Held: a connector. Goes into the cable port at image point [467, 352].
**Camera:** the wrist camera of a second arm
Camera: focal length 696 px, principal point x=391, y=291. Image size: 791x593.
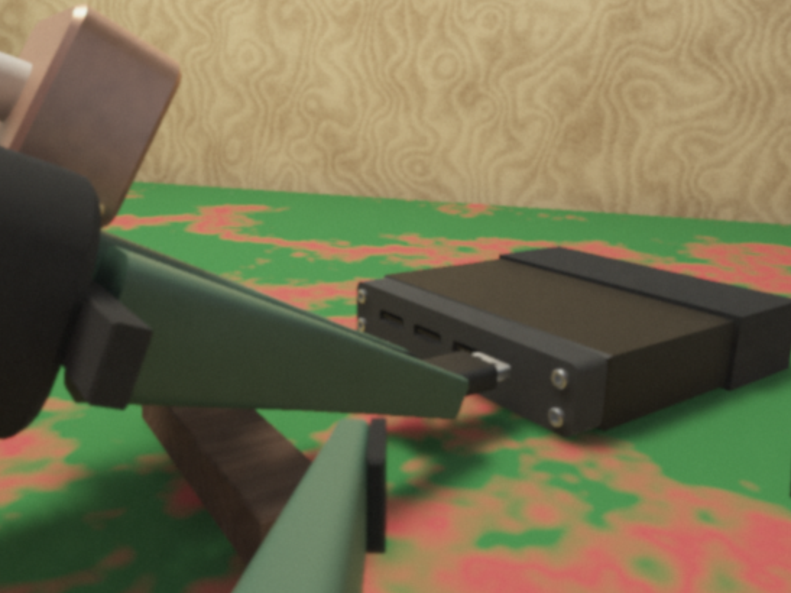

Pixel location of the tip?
x=493, y=365
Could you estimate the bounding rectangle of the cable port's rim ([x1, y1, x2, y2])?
[451, 339, 484, 367]
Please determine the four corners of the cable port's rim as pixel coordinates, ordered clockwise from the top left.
x=452, y=339, x=484, y=352, x=483, y=367, x=451, y=353
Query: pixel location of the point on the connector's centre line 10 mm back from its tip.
x=469, y=371
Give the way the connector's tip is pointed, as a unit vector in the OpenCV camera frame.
[0.81, -0.13, 0.57]
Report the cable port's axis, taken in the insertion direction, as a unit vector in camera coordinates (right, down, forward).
[0.81, -0.13, 0.57]
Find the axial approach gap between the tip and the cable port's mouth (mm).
5
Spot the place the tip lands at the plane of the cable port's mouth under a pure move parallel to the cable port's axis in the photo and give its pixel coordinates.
x=505, y=362
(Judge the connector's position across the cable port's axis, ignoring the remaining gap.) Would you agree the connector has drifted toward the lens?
Yes
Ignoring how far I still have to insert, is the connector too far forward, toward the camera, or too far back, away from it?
It's too far forward.
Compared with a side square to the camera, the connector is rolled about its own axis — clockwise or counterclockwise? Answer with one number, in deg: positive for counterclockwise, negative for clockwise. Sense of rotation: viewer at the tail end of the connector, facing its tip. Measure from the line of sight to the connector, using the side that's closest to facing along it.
-27.8
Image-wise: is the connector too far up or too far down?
Too far down
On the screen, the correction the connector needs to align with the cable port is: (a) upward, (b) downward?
(a) upward
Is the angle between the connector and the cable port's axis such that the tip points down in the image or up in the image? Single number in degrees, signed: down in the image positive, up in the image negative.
0.0
